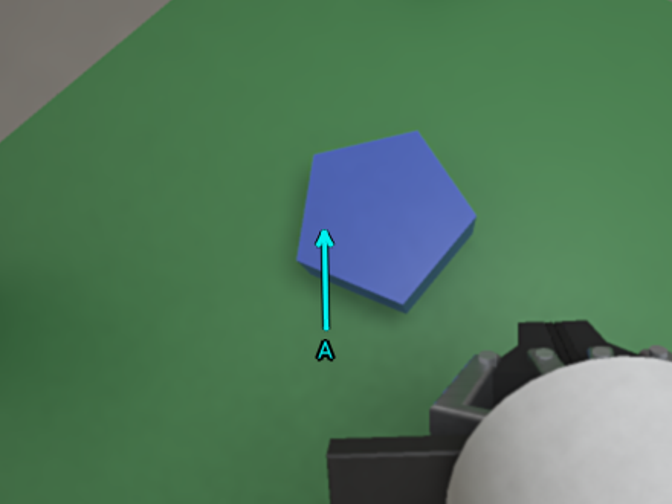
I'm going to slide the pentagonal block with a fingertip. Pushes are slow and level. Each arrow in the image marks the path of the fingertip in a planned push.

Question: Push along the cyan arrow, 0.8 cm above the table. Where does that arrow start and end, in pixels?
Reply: From (326, 328) to (324, 232)

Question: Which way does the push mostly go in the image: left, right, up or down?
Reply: up

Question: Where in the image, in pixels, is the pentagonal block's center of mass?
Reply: (384, 219)

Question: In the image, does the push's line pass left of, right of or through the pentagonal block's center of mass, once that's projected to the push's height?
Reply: Left of it

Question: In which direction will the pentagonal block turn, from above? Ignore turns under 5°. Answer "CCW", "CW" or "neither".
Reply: CW
